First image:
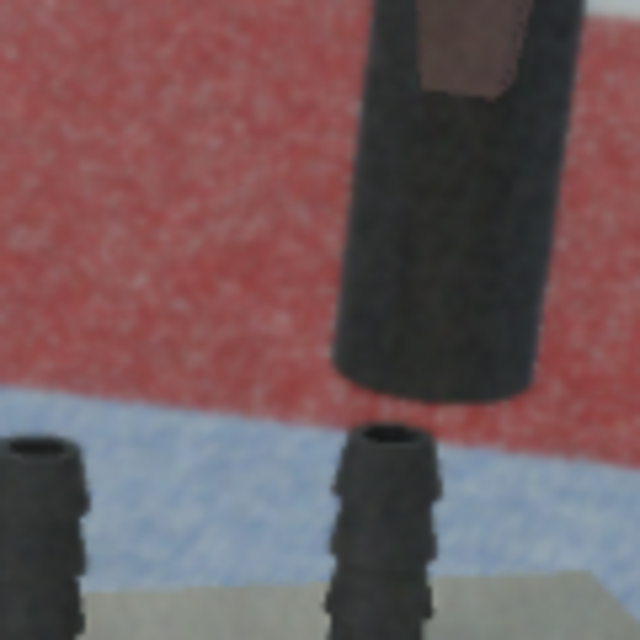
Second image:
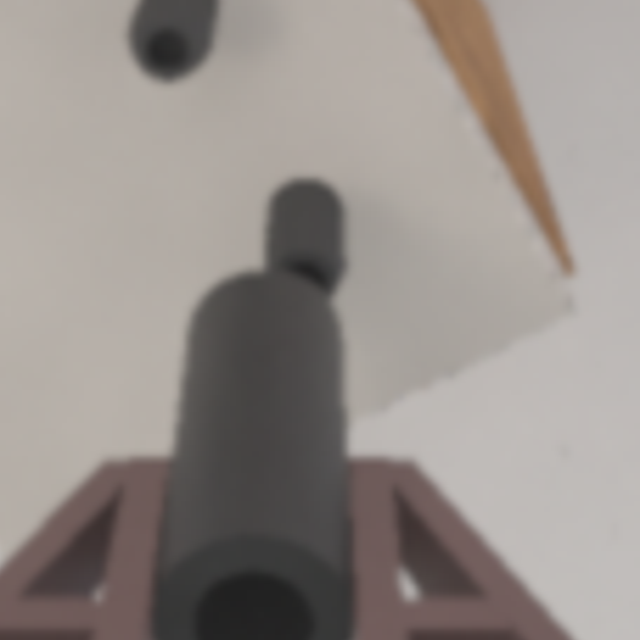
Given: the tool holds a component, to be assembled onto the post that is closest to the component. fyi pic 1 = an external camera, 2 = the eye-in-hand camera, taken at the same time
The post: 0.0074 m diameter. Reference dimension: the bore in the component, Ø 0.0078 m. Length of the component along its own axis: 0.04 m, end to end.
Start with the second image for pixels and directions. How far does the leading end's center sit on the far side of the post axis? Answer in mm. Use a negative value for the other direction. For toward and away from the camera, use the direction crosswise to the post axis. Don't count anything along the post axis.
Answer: 3.1
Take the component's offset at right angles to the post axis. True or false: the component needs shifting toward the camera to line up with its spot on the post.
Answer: True
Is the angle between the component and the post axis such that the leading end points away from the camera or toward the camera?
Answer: toward
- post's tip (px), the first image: [391, 434]
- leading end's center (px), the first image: [431, 375]
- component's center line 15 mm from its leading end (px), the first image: [460, 145]
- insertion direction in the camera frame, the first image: [-0.02, 0.89, 0.45]
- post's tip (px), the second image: [304, 281]
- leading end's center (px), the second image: [265, 338]
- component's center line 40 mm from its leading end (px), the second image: [253, 621]
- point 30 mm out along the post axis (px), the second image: [303, 443]
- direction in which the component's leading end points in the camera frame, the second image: [0.00, -0.27, 0.96]
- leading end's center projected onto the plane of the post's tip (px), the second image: [266, 313]
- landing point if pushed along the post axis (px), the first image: [424, 454]
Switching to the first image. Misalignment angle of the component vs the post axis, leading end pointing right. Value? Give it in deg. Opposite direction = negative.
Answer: -3
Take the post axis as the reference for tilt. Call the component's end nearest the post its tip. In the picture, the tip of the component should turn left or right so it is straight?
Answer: right
